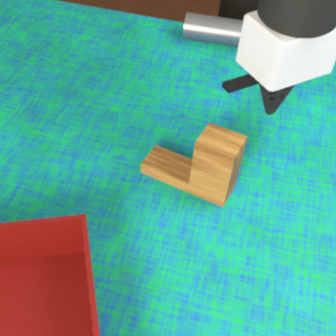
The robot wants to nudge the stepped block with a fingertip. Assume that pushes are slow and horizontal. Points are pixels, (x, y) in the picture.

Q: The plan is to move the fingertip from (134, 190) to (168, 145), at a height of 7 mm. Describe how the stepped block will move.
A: It slides, and turns clockwise by about 40° (seen from above).

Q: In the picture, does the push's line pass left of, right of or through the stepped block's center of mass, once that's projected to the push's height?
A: Left of it

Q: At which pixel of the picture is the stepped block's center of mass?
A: (206, 166)

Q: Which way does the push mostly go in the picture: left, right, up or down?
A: up
